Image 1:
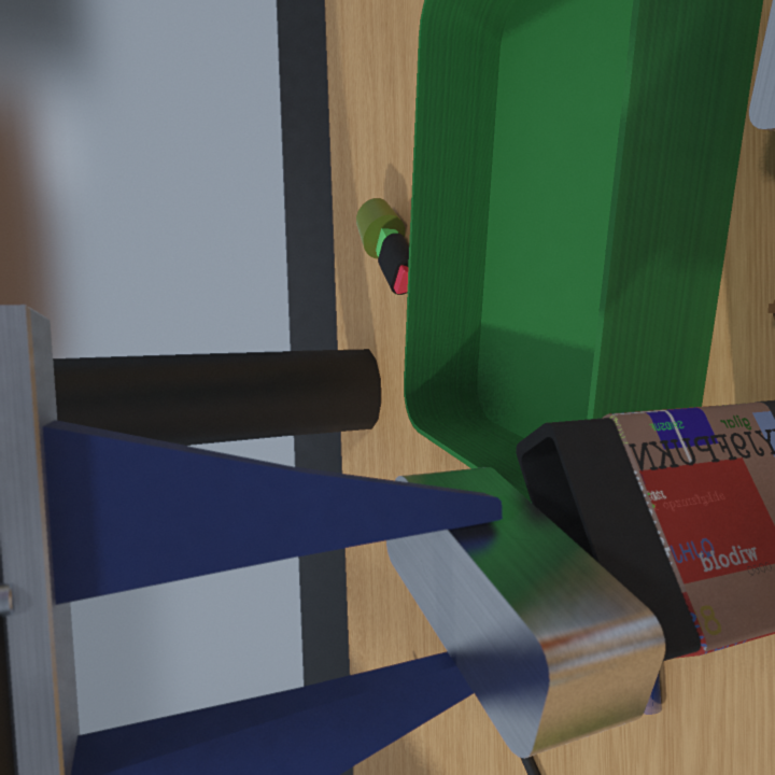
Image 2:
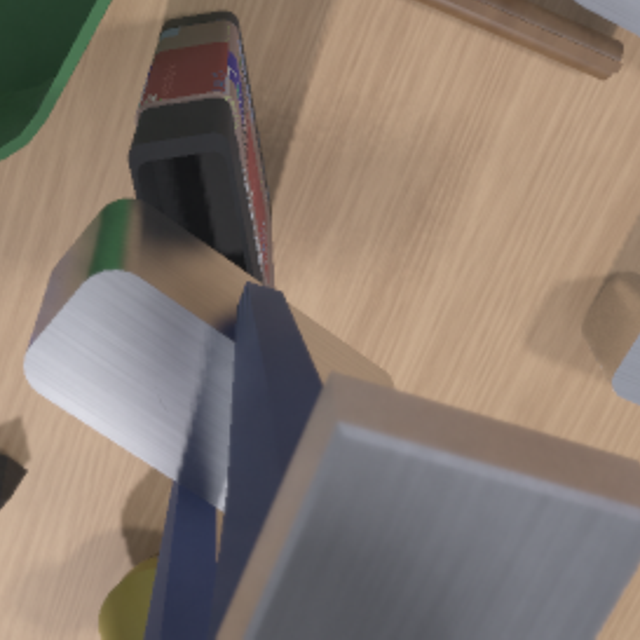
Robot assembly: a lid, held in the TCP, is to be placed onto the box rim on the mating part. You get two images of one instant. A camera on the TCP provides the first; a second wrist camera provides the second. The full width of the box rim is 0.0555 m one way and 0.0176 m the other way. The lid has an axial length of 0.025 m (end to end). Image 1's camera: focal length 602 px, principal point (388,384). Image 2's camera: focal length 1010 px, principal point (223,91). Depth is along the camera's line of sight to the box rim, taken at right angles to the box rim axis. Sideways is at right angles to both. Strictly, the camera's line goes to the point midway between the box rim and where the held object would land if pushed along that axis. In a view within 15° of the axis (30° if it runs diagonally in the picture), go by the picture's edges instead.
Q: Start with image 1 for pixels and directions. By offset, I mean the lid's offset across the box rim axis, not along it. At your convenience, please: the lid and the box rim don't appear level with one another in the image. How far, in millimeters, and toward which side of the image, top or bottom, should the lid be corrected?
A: Toward the top, 6 mm
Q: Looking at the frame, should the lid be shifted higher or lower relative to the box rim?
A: Higher
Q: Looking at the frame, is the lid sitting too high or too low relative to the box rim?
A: Too low
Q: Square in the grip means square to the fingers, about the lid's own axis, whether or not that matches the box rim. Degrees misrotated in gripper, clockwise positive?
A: +20°
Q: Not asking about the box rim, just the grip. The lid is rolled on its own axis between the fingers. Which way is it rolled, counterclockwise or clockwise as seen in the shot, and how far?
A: Clockwise, 20°
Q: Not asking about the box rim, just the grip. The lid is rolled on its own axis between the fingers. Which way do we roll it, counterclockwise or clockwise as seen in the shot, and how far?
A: Counterclockwise, 20°
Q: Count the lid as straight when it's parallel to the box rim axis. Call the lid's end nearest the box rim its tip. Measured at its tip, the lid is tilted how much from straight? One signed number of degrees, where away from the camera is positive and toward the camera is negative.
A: +2°
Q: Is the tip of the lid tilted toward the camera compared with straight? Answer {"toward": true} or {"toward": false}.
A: {"toward": false}
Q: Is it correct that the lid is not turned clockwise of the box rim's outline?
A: Yes
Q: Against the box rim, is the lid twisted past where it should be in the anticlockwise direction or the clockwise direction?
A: anticlockwise
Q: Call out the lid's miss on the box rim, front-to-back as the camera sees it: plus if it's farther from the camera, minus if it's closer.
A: -4 mm
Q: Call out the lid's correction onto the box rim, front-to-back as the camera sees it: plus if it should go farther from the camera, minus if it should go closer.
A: +4 mm
